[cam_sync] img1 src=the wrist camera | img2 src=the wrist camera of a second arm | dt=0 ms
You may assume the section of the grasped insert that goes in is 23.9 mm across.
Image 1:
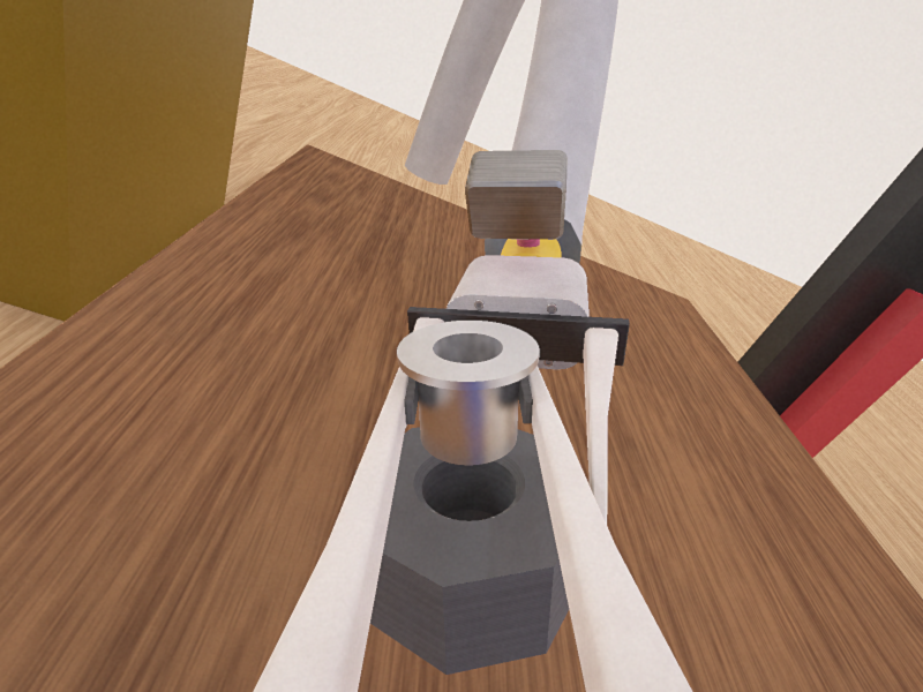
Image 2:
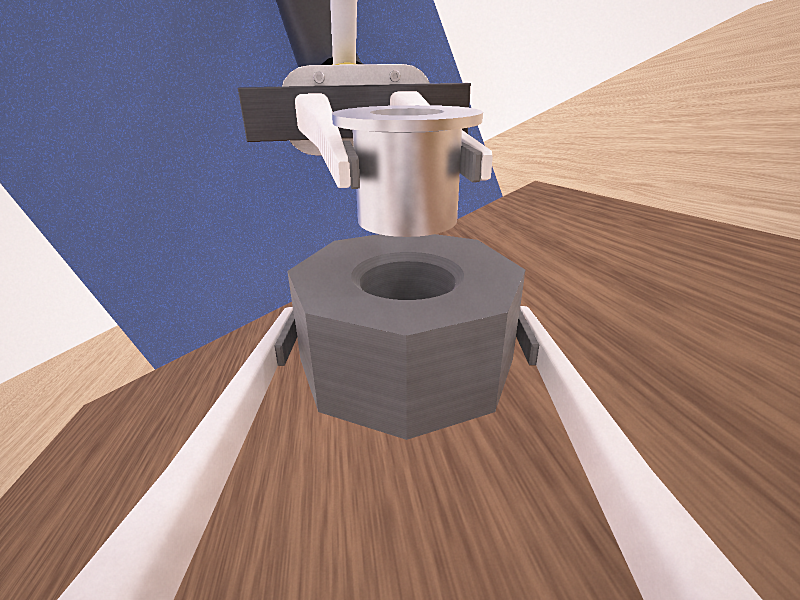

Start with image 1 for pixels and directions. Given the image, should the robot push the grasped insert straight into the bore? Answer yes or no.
Yes. It's lined up and straight, so guide it straight in.
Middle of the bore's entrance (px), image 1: (469, 480)
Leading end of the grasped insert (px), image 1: (468, 434)
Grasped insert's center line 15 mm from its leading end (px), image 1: (468, 381)
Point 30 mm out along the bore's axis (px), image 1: (468, 379)
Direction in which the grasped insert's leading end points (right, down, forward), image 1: [0.02, 0.90, 0.43]
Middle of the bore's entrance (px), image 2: (407, 273)
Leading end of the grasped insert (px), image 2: (407, 219)
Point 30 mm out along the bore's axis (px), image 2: (407, 151)
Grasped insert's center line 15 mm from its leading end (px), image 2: (407, 155)
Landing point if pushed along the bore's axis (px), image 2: (407, 273)
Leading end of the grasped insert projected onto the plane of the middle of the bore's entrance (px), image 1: (469, 480)
